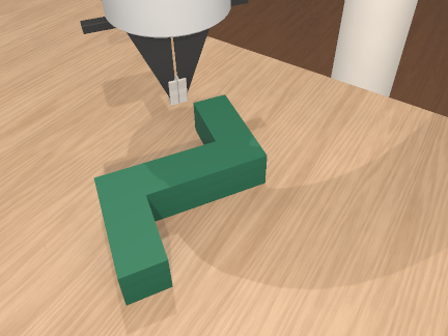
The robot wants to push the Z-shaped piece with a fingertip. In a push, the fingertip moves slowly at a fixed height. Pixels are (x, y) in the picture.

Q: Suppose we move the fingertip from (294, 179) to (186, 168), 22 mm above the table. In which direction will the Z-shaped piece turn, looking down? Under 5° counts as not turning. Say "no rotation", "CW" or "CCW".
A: CCW
